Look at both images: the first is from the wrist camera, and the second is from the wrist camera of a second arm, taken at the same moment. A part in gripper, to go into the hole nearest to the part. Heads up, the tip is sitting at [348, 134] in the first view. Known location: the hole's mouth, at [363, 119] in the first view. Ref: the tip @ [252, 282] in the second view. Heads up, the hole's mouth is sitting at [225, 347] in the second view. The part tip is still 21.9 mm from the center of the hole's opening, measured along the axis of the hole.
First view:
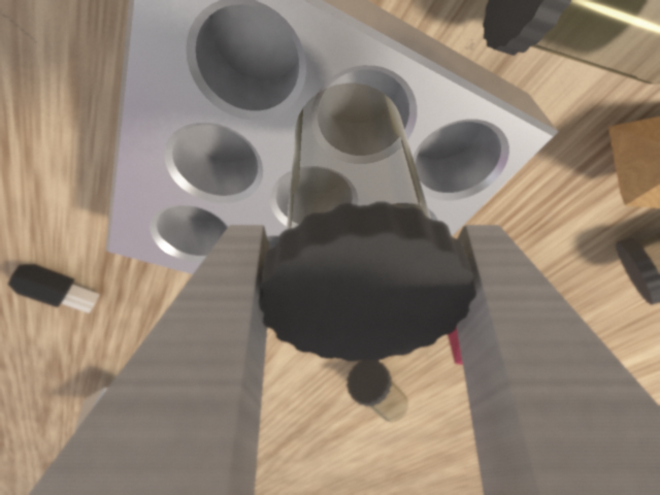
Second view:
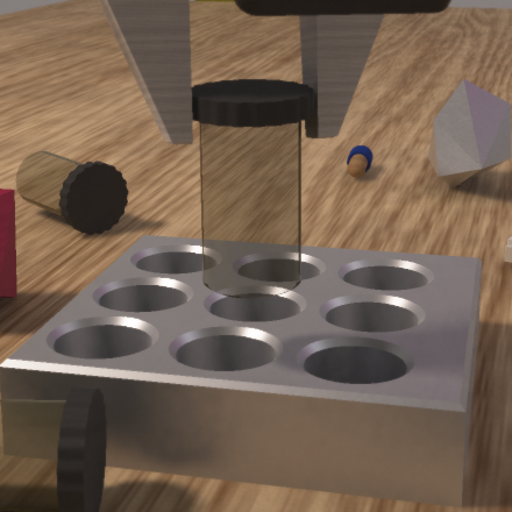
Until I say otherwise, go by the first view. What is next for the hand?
Shift the part 4.7 mm to the right and 8.6 mm further from the camera. Then push it straight in.
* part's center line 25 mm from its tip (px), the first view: [354, 195]
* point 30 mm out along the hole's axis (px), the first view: [371, 178]
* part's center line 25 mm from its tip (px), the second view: [251, 195]
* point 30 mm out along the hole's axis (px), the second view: [225, 247]
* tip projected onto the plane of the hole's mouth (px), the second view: [252, 356]
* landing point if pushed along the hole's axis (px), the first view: [345, 95]
